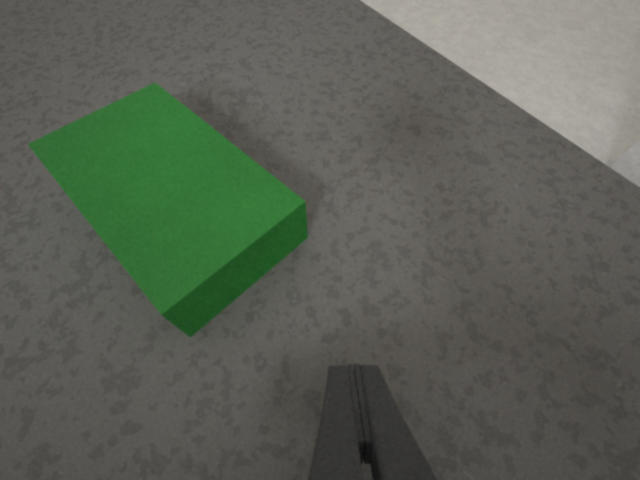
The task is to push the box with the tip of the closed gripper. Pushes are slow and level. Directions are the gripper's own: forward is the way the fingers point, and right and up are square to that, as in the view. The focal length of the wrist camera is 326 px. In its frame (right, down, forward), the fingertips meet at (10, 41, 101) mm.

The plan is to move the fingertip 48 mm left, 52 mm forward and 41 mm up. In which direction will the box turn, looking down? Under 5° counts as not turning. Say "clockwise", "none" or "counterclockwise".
counterclockwise
